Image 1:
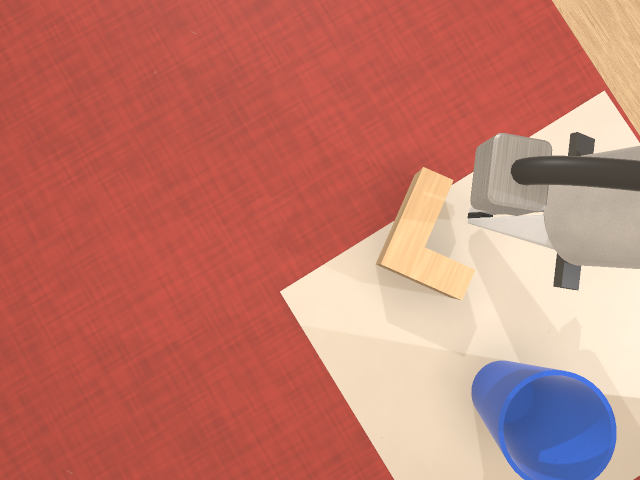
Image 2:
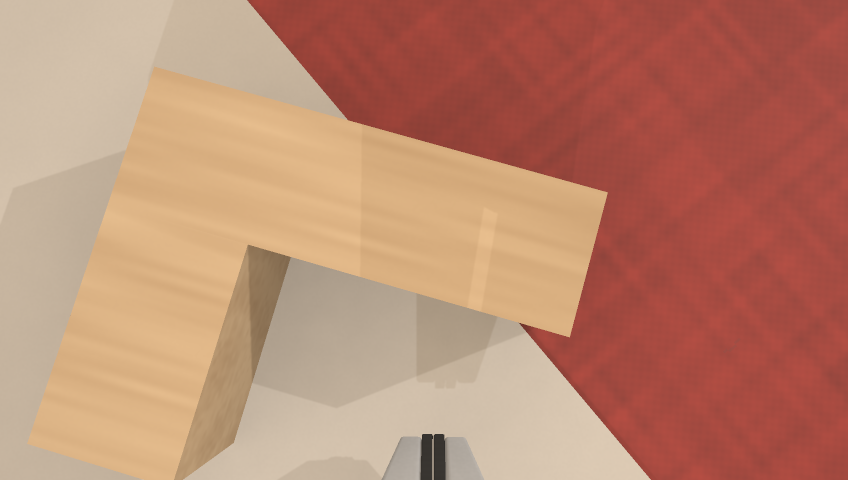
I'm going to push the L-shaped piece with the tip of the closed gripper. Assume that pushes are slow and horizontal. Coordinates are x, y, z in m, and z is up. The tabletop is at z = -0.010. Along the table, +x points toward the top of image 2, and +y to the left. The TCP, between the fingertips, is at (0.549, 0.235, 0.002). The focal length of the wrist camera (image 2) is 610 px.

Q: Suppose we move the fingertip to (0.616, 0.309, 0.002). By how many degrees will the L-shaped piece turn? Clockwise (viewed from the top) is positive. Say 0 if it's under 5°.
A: 50

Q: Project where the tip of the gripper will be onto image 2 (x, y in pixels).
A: (99, 151)

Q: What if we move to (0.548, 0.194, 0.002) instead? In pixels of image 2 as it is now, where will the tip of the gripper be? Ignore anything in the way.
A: (625, 470)

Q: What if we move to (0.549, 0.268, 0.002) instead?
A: (275, 460)
